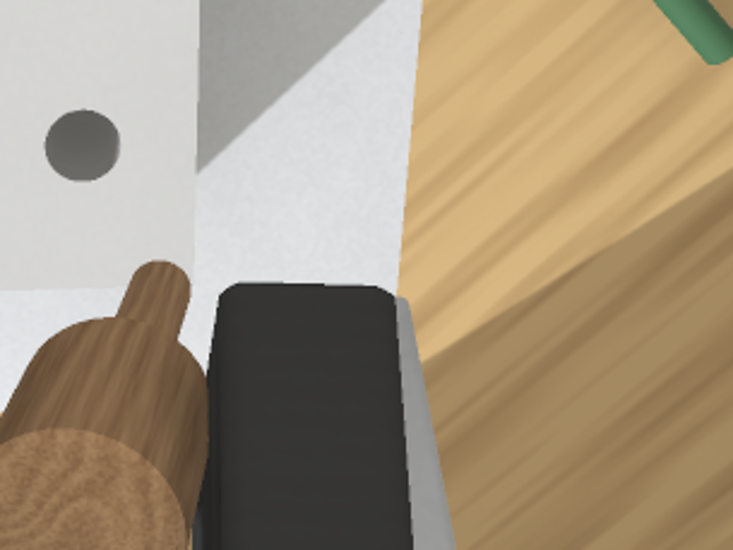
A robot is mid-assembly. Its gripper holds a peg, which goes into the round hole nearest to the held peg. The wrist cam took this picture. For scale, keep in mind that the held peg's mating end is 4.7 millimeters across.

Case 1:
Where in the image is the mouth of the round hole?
[82, 146]

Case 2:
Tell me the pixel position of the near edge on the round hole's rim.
[76, 110]

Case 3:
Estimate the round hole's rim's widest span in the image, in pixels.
76 px

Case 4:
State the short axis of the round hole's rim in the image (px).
72 px

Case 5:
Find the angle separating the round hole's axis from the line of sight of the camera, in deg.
20°

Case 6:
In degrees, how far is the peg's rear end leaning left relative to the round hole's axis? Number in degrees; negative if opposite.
11

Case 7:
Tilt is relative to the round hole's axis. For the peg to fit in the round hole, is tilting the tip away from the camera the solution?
No

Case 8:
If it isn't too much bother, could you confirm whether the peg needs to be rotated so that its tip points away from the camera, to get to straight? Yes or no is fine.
No

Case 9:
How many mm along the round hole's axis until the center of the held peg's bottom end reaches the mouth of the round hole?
21 mm

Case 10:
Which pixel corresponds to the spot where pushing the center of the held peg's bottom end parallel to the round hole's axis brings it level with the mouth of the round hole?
[138, 186]

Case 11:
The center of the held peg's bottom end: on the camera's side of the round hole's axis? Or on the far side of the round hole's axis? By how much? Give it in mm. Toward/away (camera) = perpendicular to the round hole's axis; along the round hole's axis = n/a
Far side, 5 mm

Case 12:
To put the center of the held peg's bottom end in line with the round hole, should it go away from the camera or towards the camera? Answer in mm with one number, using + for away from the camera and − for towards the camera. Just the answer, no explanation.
-5

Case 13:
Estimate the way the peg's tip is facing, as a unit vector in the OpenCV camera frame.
[0.14, -0.37, 0.92]

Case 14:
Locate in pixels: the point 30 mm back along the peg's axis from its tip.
[97, 462]
